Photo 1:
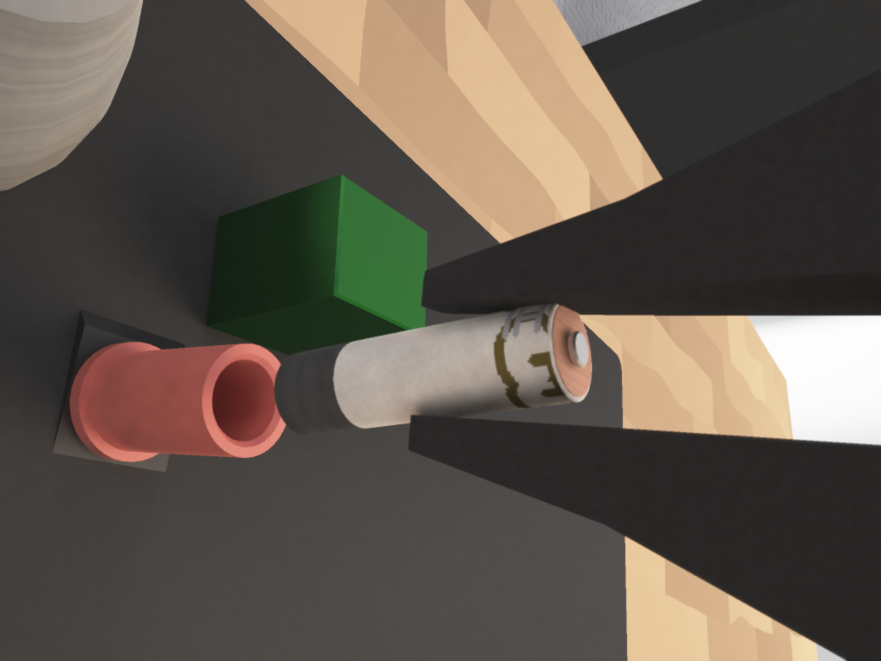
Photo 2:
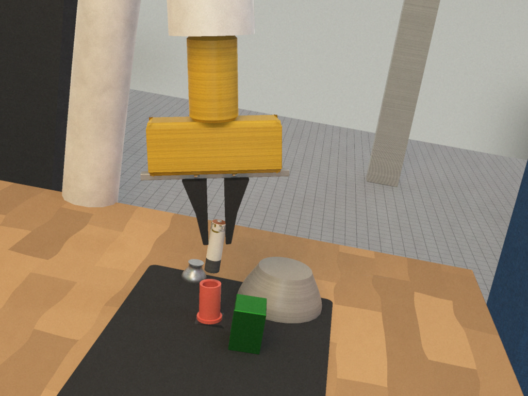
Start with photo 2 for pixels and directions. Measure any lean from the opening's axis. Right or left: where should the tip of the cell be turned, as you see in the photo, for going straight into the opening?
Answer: right
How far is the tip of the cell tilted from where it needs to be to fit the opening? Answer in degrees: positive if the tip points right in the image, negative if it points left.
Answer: -6°
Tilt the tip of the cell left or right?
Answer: Right
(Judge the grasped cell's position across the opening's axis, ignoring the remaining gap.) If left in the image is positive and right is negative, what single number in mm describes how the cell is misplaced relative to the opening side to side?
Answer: -1 mm
